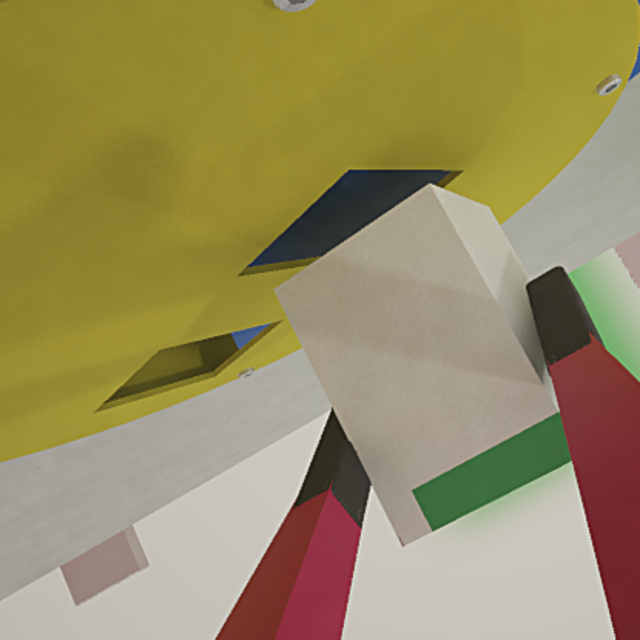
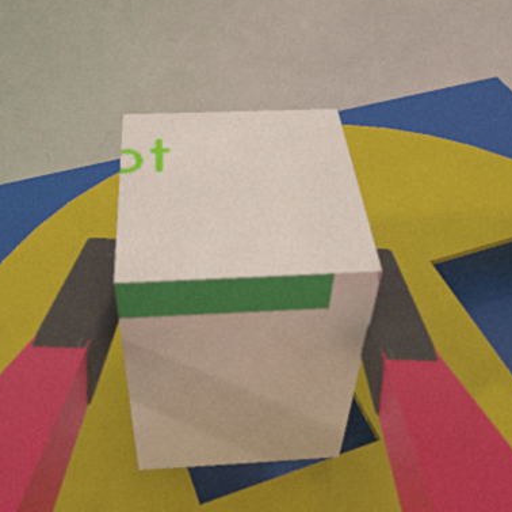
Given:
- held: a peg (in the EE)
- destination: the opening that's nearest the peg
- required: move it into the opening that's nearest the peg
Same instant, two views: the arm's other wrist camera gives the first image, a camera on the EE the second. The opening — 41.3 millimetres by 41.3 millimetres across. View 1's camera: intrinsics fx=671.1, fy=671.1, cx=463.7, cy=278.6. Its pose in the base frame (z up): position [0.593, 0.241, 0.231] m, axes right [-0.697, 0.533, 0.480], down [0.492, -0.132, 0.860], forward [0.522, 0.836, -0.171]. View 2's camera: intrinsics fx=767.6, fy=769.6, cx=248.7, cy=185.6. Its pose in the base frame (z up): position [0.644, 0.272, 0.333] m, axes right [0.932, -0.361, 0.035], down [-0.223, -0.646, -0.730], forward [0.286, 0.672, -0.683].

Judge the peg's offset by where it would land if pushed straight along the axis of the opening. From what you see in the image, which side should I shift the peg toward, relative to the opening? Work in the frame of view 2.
The right

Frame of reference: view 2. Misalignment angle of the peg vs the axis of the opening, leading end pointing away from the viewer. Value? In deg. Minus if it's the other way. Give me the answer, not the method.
0.0

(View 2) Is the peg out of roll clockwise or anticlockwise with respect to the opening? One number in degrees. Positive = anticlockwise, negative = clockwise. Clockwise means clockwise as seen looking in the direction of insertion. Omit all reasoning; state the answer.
-16.2

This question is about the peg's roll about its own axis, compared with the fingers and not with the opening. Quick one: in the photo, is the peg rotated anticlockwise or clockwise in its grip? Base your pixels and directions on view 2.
It's rotated anticlockwise in its grip.

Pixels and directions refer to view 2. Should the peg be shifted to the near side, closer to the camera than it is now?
No

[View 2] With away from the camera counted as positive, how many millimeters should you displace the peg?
4 mm
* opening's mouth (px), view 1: (355, 221)
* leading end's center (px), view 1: (390, 244)
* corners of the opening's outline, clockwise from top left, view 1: (235, 277), (348, 169), (465, 170), (359, 257)
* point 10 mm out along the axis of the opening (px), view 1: (374, 258)
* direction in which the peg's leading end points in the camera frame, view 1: [-0.48, -0.86, 0.17]
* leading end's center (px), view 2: (232, 376)
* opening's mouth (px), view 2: (257, 389)
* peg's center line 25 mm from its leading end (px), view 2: (235, 303)
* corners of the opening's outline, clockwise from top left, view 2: (144, 343), (303, 297), (381, 440), (199, 505)
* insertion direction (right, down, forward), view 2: [-0.03, 0.73, 0.68]
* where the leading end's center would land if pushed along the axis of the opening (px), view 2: (231, 402)
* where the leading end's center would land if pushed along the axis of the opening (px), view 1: (369, 206)

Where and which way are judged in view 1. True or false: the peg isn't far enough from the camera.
True
